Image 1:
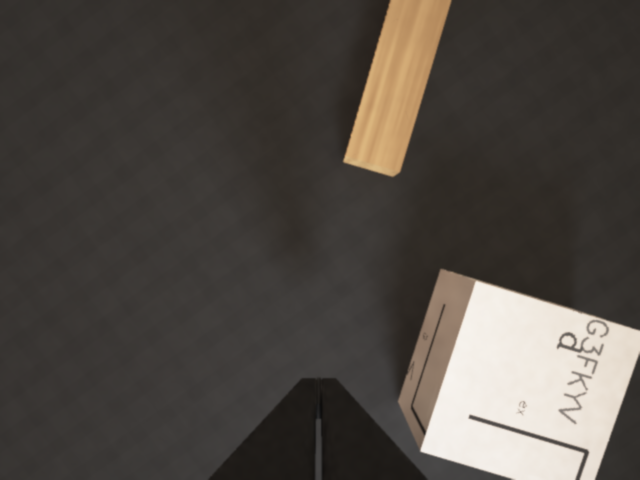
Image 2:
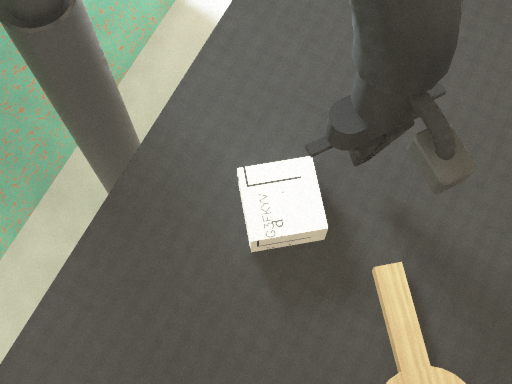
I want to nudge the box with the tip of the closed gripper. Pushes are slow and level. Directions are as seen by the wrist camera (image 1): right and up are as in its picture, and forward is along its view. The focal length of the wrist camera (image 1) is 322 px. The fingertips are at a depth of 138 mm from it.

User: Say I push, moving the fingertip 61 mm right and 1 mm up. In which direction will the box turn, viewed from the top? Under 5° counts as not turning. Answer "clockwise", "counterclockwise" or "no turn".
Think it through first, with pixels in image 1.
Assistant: The push goes from [318, 383] to [459, 381].
In image 1, it goes mostly right.
The center of mass is at [505, 371]. Projected to the push's height, it's at [517, 380].
The push's line passes through the center of mass.
Pushing right, through the center of mass, slides it with almost no turn.
Answer: no turn

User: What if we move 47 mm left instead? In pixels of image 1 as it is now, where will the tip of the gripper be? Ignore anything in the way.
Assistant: [208, 383]
